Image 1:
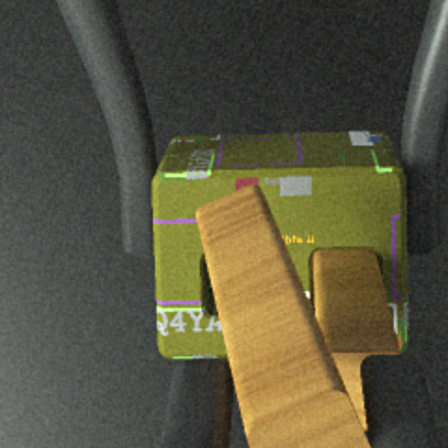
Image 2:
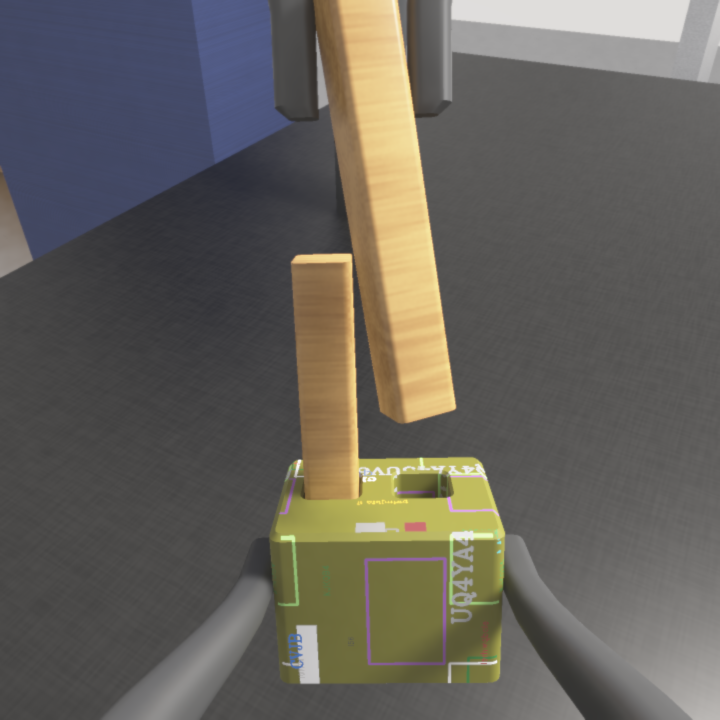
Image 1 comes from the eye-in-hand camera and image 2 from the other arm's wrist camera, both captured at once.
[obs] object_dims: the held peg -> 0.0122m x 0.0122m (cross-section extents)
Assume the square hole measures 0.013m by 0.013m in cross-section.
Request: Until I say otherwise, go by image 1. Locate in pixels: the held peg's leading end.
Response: (239, 226)
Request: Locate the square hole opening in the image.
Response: (237, 284)
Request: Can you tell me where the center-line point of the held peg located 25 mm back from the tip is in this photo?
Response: (256, 279)
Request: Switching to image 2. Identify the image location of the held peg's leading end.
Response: (417, 409)
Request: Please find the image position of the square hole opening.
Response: (421, 483)
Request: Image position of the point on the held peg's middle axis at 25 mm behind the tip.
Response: (397, 285)
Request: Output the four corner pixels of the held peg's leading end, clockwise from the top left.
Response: (378, 410), (431, 395), (458, 408), (400, 424)
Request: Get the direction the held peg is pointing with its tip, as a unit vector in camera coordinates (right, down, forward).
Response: [0.17, 0.96, 0.22]
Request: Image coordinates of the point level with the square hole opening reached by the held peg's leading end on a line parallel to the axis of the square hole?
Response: (417, 524)
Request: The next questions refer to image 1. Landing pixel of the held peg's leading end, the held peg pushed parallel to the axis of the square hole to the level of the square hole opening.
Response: (244, 191)
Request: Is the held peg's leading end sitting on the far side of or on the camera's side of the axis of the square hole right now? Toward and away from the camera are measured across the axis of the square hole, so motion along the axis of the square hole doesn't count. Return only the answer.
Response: Camera's side
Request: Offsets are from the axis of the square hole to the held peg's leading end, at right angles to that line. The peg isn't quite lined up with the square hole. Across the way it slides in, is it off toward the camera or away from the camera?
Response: toward
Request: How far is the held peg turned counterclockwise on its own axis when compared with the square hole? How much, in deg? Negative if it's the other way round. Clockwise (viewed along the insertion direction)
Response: +21.3
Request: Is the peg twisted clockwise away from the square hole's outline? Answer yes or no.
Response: No
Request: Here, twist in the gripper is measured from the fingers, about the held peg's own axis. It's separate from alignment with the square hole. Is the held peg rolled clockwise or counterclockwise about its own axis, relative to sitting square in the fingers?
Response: Counterclockwise
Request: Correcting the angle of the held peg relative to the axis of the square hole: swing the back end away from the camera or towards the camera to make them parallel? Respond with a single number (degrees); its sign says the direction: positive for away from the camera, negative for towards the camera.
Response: -2.7
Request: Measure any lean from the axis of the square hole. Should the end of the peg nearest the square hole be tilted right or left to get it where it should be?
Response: right
